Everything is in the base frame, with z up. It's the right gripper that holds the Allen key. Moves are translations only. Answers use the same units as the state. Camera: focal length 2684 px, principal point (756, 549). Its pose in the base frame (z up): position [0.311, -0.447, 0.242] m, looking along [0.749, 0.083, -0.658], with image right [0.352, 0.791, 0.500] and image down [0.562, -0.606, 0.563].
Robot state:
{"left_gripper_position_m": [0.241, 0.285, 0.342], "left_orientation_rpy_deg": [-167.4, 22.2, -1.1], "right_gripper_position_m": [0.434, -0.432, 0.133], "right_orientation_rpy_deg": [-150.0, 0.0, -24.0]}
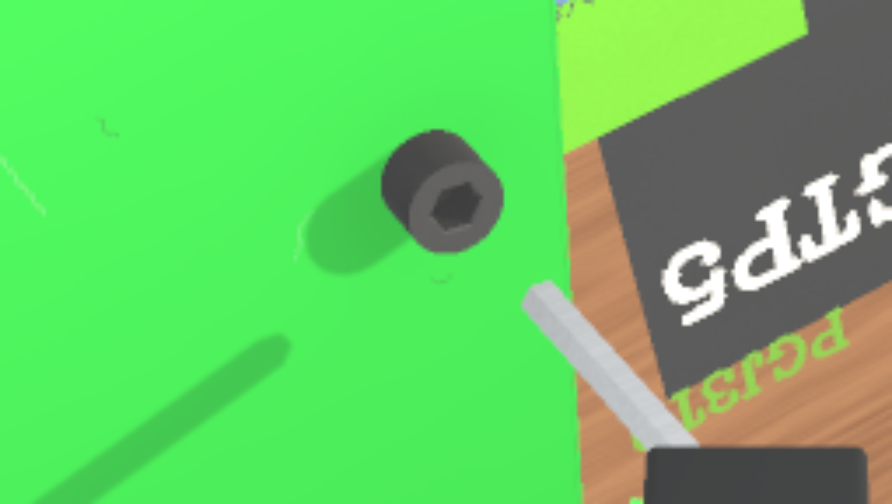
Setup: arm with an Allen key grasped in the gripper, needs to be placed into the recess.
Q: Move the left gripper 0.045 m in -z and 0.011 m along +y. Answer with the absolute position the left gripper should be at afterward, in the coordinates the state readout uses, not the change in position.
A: [0.241, 0.296, 0.297]
